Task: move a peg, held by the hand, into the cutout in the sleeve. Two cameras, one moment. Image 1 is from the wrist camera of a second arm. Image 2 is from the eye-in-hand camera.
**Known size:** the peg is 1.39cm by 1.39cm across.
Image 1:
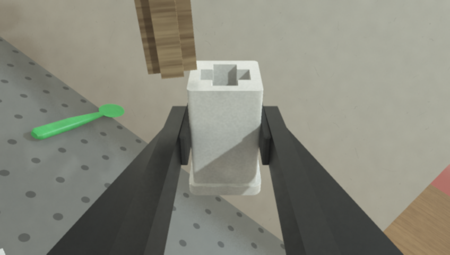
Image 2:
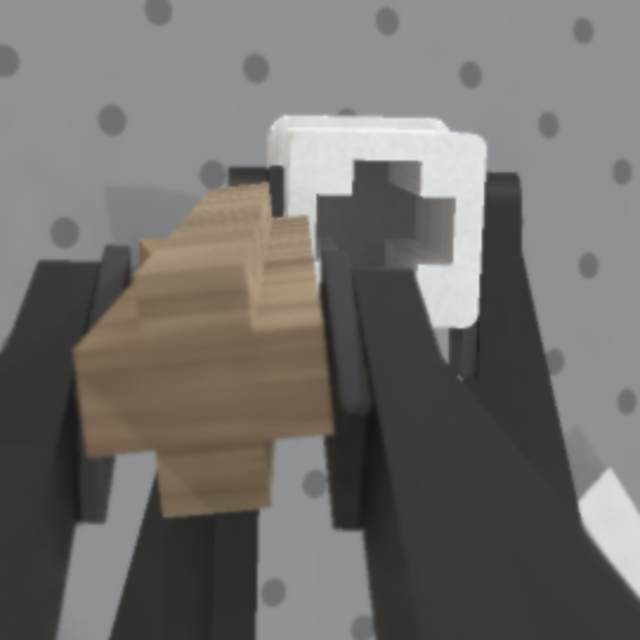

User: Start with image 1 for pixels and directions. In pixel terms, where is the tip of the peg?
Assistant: (172, 67)
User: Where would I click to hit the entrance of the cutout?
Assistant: (225, 74)
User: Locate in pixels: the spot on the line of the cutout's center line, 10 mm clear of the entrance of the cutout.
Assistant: (225, 42)
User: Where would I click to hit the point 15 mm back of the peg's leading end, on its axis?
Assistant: (165, 15)
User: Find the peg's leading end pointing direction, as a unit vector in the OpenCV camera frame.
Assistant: [0.04, 0.82, 0.56]
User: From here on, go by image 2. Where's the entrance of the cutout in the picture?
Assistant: (384, 230)
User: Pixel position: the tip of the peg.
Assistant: (247, 249)
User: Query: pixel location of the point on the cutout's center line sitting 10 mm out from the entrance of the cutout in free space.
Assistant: (395, 237)
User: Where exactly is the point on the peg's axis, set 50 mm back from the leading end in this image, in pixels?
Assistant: (226, 316)
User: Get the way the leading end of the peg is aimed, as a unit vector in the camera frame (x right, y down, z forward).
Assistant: [0.07, -0.16, 0.99]
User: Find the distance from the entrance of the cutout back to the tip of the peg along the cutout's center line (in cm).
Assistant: 0.32 cm
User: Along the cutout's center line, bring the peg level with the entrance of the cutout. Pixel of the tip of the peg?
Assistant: (246, 246)
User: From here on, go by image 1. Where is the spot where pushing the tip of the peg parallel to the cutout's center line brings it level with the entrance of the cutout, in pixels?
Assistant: (173, 77)
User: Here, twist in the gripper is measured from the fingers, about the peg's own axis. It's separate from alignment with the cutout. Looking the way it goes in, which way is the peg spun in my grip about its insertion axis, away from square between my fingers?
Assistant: Counterclockwise
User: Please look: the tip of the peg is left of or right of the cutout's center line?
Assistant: Left
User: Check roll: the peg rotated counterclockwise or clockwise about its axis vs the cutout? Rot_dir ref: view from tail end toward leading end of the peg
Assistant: Counterclockwise
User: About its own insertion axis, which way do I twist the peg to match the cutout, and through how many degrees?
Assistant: Clockwise, through 8 degrees.
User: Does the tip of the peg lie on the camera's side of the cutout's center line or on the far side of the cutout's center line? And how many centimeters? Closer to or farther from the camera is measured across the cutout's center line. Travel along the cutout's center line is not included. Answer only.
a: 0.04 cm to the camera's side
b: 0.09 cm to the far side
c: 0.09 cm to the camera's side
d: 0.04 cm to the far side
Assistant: c
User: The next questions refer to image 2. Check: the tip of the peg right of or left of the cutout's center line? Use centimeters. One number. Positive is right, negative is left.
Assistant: -1.52
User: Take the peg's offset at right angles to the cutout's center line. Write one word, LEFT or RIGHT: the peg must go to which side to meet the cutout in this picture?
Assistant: RIGHT
